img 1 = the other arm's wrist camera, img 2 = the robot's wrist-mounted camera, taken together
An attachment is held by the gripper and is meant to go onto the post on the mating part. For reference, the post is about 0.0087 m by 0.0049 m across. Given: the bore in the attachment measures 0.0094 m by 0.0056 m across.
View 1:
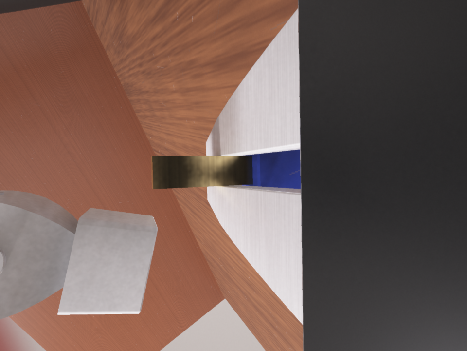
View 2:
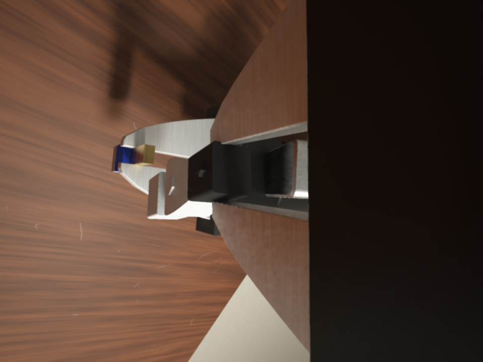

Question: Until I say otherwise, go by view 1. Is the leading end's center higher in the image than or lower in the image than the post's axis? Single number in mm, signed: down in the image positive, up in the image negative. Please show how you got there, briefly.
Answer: Leading end at (147, 259), post at (151, 172)
Gap along the axis ≈ 2.2 mm
Pushed straight on, it lands at (157, 257)
Its miss has a component of 85.3 px down in the image
Scale that way ≈ 3.95 px/mm
Offset = 85.3 / 3.95 = 21.6 mm
=> 21.6

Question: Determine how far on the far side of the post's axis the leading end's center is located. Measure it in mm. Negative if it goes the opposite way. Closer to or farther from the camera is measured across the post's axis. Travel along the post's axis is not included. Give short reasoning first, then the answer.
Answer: View 1: leading end at (147, 259), post at (151, 172)
View 2: leading end at (163, 199), post at (149, 154)
Let g be the gap along the axis, d the offset away from view 1's camera, and s the offset downward in view 1
s ≈ 21.6 mm
In view 1 it looks 1.6 mm out along the axis: 1.0 g + 0.07 d - 0.01 s = 1.6
In view 2 it looks 0.2 mm out along the axis: 0.27 g - 0.93 d - 0.23 s = 0.2
Solving: g = 2.2 mm, d = -4.9 mm
=> -4.9

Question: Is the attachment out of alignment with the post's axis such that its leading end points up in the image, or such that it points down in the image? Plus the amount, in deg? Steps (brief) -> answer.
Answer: Leading end at (147, 259)
20 mm back along its center line: (47, 252)
If it were straight, that would be at (44, 274)
The difference has a component of 22.2 px up in the image
At about 5.0 px/mm, that's 22.2 / 5.0 = 4.4 mm
Its back end leans asin(4.4 / 20) = 13° that way, so its leading end points down in the image
=> Down, 13 degrees

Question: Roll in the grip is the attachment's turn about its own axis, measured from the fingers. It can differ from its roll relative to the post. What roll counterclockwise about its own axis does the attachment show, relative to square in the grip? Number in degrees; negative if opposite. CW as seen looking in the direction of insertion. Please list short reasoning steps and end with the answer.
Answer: Across its leading end, its midline runs from (139, 298) to (155, 220)
Square in the fingers, that would run from (139, 300) to (155, 220)
So it's rolled about 9° clockwise
=> -9

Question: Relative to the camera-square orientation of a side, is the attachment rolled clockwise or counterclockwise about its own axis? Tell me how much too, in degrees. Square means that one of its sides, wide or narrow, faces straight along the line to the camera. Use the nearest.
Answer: Clockwise, 19 degrees

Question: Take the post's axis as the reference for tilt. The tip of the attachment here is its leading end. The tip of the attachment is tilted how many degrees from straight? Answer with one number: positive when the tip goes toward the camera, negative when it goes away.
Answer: -2°

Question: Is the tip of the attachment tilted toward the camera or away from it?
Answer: away
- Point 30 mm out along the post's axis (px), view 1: (10, 175)
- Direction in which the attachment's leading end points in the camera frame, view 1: [0.91, 0.19, 0.38]
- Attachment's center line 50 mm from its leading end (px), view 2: (216, 176)
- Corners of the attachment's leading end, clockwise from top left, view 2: (148, 178), (179, 182), (178, 219), (146, 218)
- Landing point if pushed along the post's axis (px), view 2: (162, 199)

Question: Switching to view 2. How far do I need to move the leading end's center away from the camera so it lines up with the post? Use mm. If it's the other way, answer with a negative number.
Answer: -6.4

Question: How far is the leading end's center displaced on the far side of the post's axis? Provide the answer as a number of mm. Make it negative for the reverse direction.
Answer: 6.4

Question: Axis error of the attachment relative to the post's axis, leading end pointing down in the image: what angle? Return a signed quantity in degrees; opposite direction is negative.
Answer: 13

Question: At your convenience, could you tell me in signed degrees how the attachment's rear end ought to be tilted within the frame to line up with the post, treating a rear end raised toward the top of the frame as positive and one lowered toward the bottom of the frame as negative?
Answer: -13°

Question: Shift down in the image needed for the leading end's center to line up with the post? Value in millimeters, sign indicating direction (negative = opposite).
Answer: -21.2

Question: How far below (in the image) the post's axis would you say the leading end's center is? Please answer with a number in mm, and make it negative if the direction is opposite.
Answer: 21.2
